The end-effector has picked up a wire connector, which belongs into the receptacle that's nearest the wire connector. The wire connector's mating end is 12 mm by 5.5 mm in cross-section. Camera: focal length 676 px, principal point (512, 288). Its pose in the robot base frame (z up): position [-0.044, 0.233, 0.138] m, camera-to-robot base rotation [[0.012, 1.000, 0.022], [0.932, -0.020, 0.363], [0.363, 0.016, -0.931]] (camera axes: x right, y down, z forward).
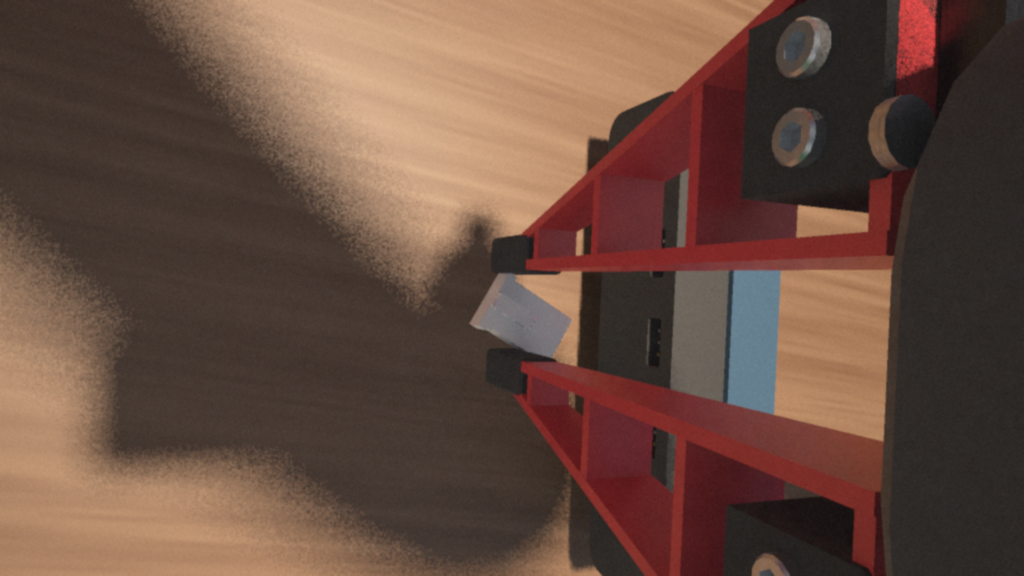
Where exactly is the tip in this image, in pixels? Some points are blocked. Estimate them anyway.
(555, 341)
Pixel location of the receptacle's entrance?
(653, 342)
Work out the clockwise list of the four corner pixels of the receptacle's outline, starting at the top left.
(648, 317), (661, 318), (659, 368), (646, 365)
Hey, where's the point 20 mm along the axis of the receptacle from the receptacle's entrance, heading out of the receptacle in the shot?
(582, 341)
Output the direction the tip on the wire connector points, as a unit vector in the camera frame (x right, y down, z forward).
[0.78, 0.52, 0.34]
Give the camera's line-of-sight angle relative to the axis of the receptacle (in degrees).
57°
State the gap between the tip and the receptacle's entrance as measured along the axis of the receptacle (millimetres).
29.4 mm
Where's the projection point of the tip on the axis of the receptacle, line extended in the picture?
(547, 340)
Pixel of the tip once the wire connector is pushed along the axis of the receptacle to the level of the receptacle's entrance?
(663, 343)
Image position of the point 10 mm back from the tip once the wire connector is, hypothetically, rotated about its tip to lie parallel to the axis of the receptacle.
(514, 340)
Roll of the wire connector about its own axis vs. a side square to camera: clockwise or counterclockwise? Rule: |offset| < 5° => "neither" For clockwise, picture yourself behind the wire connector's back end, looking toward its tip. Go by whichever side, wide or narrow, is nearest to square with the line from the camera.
Counterclockwise
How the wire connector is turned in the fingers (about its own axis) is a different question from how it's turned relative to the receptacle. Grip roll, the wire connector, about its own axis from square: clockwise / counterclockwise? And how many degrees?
0°
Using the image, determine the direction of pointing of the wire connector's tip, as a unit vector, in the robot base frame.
[0.54, 0.84, -0.03]
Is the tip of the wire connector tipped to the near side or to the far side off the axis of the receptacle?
Far side
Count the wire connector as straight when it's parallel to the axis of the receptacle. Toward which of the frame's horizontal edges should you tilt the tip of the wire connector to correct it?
Toward the top edge
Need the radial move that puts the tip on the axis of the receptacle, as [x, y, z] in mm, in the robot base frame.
[0.3, 0.0, -4.4]
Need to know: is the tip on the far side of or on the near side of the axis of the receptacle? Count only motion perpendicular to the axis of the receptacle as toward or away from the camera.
Near side
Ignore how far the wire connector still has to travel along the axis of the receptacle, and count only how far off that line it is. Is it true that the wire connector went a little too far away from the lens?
No
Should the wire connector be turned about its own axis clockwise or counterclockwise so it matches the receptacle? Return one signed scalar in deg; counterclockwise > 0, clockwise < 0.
0
